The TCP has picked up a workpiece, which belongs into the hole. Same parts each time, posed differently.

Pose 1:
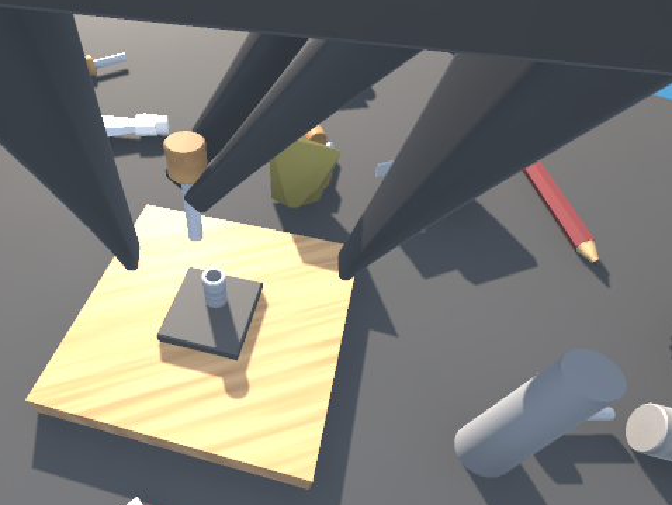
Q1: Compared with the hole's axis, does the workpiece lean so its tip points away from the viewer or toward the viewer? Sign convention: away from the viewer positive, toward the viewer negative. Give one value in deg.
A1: -2
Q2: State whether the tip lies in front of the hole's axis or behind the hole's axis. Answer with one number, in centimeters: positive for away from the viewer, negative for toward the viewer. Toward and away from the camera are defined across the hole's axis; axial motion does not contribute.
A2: -0.03
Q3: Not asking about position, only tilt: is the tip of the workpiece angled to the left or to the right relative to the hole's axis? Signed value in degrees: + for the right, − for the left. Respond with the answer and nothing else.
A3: -1
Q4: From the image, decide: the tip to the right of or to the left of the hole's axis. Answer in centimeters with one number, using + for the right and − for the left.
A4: -0.43
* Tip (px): (196, 236)

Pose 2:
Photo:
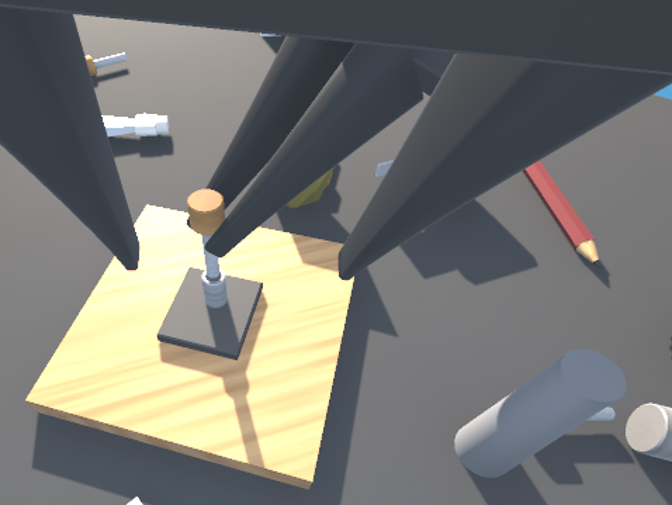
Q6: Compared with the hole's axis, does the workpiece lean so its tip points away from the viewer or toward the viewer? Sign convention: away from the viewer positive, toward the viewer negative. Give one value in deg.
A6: 0
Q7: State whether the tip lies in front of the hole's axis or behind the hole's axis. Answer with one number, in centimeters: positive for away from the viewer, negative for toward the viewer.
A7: 0.00
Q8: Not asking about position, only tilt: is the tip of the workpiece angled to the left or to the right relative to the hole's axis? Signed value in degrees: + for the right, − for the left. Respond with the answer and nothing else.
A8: 0
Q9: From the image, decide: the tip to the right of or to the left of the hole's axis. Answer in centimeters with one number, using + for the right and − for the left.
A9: 0.00
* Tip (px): (213, 272)

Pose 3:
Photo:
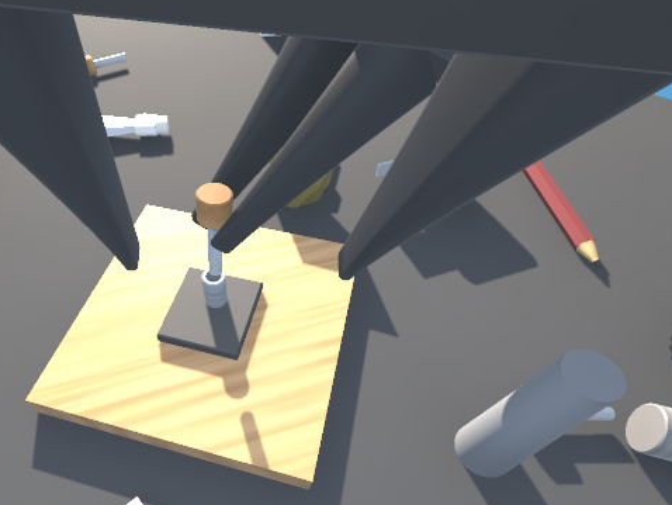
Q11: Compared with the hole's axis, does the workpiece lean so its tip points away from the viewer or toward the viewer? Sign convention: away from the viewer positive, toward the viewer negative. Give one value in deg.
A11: -2
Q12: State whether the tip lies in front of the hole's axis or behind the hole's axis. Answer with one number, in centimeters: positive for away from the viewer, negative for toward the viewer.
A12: -0.18
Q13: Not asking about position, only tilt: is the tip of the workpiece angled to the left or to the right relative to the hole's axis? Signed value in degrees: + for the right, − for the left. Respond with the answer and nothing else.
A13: -4
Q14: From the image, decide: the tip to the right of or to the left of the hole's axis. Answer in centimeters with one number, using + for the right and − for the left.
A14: 0.09
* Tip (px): (215, 270)

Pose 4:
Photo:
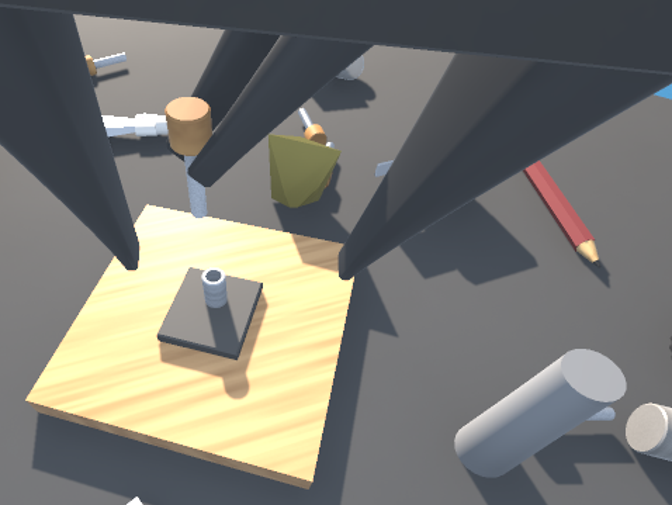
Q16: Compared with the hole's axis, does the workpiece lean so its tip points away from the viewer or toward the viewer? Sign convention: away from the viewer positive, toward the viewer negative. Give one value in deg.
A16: 1
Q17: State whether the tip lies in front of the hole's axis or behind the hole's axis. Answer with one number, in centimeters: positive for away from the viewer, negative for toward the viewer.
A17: -0.04
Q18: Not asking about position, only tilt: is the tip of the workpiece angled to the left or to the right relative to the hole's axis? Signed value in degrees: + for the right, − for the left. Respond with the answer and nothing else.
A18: -1
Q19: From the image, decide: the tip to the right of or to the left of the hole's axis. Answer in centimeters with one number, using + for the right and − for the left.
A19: -0.22
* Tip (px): (199, 212)

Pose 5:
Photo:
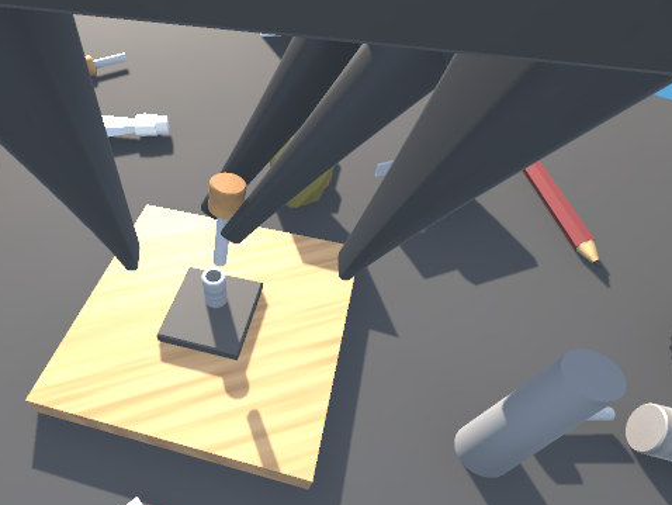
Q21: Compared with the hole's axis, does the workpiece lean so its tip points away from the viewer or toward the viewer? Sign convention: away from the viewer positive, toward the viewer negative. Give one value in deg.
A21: -1
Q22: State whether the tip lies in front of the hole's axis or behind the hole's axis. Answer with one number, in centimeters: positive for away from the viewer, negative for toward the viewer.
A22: 0.12
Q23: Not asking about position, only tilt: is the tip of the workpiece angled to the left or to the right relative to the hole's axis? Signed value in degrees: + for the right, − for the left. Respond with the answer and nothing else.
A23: -8
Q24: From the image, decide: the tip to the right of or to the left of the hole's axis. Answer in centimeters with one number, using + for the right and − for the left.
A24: 0.27
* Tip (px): (219, 261)

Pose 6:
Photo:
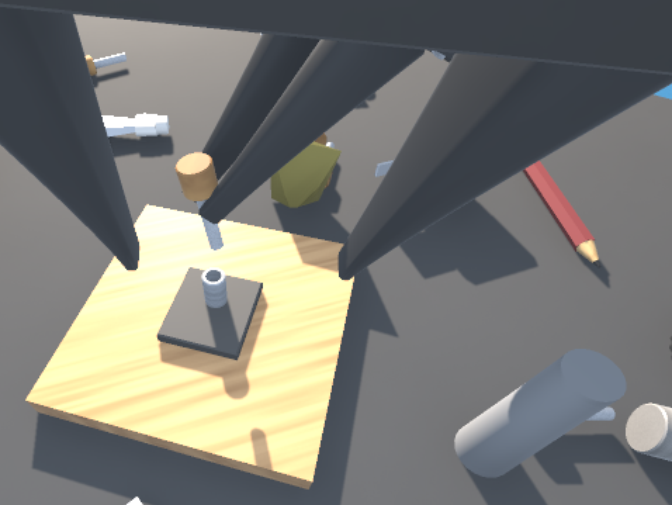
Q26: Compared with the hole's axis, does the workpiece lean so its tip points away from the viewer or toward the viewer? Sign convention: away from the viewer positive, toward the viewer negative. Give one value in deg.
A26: -2
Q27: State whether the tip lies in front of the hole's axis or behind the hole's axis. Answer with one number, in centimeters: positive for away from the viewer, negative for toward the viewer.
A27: 0.46
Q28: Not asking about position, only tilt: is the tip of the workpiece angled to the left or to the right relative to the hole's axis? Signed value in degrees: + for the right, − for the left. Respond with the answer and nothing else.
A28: 8
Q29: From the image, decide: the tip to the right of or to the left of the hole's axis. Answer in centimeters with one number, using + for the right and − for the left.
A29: 0.23
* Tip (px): (216, 245)

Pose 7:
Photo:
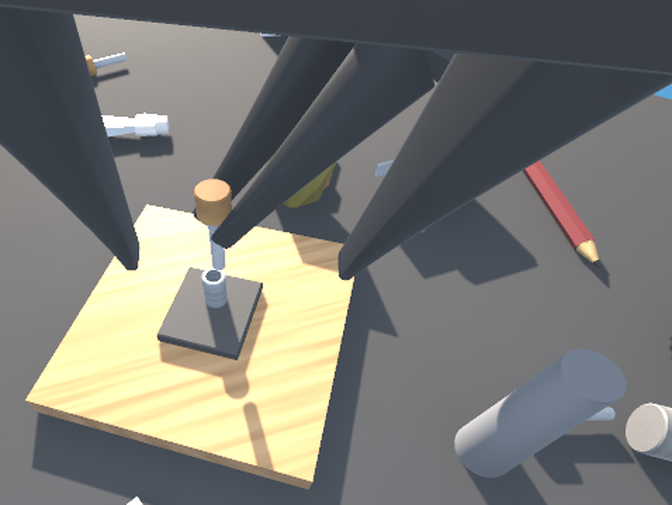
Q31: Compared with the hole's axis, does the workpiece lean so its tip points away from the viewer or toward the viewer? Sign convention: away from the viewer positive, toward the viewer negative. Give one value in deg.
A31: 0
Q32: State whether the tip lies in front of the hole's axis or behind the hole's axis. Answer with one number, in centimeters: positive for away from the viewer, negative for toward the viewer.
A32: 0.10
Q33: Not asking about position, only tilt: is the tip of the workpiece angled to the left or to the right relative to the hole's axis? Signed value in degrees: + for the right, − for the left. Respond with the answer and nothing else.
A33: 0
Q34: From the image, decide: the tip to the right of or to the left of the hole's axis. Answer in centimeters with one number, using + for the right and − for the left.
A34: 0.24
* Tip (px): (219, 265)

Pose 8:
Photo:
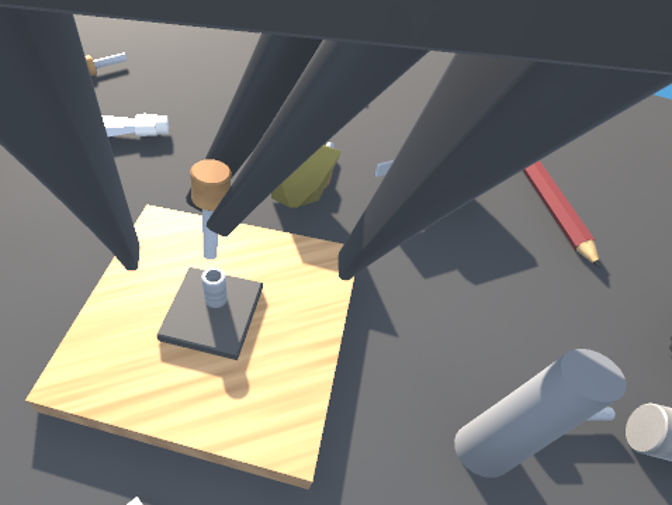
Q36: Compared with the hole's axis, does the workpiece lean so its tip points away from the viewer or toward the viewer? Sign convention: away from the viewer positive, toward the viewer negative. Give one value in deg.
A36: 1
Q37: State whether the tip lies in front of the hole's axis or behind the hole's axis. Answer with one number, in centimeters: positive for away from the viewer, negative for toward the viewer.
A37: -0.26
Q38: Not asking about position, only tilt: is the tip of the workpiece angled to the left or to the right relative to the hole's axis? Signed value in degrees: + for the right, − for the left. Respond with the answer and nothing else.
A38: -5
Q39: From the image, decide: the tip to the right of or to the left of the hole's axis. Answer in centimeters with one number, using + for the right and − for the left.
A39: -0.03
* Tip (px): (210, 254)
